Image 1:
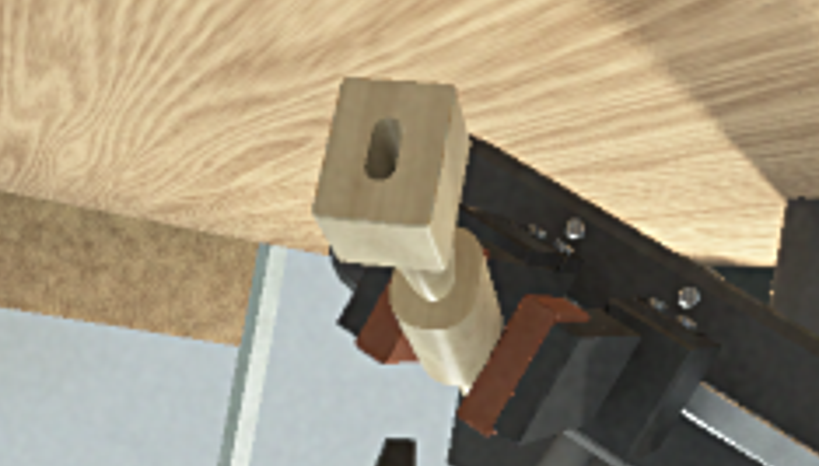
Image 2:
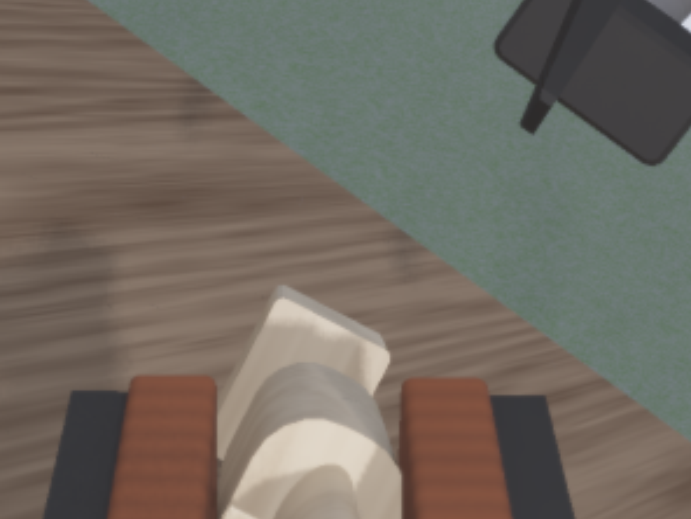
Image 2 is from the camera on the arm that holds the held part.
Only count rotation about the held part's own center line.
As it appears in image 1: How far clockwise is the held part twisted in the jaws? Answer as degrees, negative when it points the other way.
-27
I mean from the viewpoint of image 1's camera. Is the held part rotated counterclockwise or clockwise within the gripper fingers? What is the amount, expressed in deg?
27° counterclockwise
